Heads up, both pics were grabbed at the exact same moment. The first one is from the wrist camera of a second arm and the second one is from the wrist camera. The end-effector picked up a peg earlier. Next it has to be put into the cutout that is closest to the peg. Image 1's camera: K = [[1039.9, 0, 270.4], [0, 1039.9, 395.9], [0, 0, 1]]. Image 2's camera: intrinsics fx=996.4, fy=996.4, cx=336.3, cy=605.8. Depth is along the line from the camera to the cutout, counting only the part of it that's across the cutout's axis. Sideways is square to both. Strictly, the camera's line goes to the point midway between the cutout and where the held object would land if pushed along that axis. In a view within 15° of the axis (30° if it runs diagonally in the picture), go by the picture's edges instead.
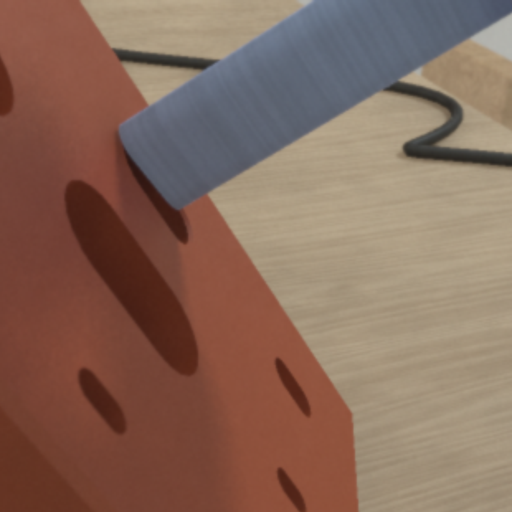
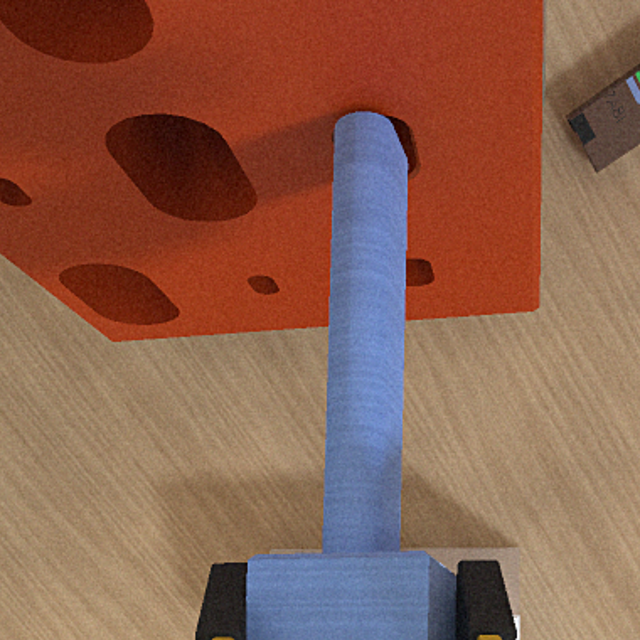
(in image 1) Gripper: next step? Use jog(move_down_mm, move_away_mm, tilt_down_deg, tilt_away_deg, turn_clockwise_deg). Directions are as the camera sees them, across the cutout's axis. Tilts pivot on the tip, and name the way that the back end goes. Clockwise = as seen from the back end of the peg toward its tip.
jog(5.3, 1.6, 2, 2, 6)
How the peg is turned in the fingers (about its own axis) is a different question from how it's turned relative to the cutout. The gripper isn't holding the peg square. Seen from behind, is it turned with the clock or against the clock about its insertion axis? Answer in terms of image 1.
It's turned against the clock.
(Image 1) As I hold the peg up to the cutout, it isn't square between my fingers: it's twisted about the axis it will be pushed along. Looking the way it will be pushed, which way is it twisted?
Counterclockwise
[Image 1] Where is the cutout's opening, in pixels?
(159, 193)
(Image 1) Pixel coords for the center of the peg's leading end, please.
(151, 167)
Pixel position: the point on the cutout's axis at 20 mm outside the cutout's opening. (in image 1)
(242, 147)
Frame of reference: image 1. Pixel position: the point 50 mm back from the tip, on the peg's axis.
(365, 35)
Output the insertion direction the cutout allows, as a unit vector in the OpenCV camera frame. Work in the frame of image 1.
[-0.86, 0.40, 0.31]
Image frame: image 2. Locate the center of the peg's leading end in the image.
(372, 146)
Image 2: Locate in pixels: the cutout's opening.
(377, 153)
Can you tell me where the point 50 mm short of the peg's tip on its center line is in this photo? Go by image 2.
(365, 418)
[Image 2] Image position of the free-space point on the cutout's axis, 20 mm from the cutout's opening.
(378, 258)
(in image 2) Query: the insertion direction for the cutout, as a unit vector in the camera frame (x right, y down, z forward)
[0.00, -1.00, 0.07]
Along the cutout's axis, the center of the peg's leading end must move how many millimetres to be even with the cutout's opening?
2 mm
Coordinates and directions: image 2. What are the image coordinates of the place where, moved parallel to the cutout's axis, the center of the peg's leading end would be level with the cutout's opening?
(372, 137)
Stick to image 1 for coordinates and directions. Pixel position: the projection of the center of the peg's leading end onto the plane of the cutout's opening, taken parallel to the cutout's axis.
(144, 171)
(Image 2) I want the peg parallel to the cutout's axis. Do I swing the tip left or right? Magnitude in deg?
left, 2°
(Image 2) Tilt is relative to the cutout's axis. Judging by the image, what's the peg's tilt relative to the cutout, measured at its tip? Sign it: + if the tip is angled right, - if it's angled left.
2°
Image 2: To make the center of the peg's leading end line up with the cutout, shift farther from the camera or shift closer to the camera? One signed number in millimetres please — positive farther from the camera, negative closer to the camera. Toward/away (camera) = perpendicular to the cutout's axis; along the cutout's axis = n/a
5
